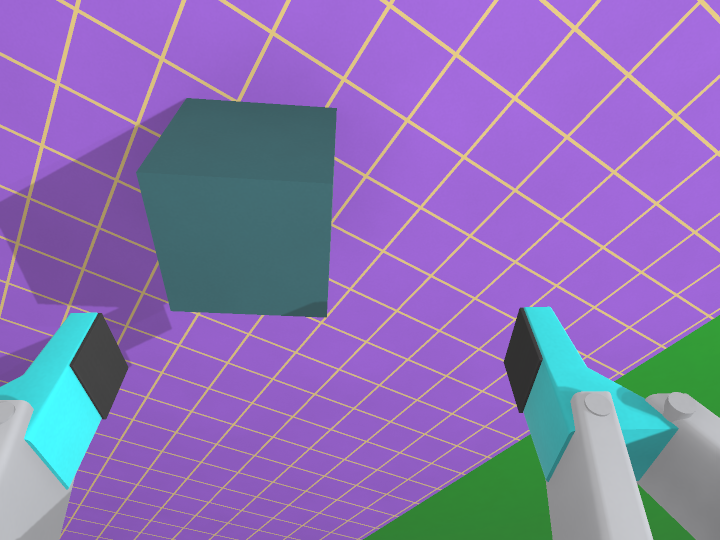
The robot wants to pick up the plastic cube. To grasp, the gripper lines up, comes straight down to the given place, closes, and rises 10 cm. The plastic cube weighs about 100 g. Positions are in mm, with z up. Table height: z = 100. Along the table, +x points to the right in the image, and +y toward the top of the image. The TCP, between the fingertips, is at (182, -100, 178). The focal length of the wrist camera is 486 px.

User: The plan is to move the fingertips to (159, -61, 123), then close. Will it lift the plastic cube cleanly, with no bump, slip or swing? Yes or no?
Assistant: No

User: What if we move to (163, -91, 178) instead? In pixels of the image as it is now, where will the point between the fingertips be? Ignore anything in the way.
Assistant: (228, 312)

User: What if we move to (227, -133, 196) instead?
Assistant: (493, 477)
